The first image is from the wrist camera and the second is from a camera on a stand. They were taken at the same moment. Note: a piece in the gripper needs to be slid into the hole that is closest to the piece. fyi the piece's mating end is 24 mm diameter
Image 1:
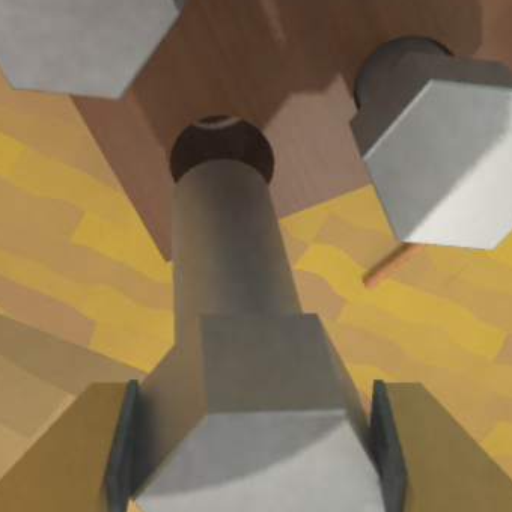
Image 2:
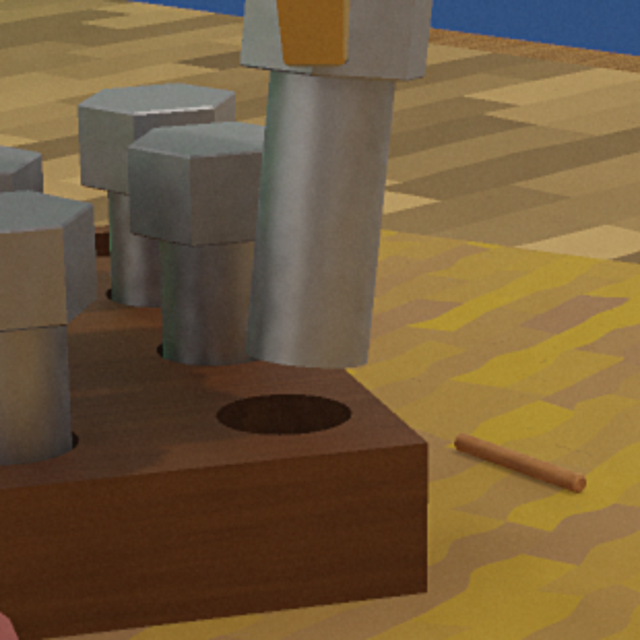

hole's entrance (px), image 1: (222, 164)
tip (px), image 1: (221, 202)
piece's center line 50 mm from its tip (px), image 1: (244, 363)
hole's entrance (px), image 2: (283, 414)
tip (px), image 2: (306, 356)
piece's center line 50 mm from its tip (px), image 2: (330, 98)
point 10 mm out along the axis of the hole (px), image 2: (283, 365)
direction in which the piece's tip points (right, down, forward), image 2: [-0.07, 0.97, 0.25]
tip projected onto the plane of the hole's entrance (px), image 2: (306, 414)
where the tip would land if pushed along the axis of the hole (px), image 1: (223, 180)

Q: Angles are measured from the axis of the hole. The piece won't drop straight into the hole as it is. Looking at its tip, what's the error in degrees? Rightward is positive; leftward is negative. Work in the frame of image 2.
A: -6°

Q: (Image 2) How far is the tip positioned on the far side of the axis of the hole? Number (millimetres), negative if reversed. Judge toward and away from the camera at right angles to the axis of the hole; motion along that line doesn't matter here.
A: -0.4

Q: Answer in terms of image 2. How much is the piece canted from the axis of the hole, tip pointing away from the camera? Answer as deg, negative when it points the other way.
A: -7

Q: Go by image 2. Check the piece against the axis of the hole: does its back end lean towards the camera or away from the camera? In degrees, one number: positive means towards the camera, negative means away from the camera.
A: -7

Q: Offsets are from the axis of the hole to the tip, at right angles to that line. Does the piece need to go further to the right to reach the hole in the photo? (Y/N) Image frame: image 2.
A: N

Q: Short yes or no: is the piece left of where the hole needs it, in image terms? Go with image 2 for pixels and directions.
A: No
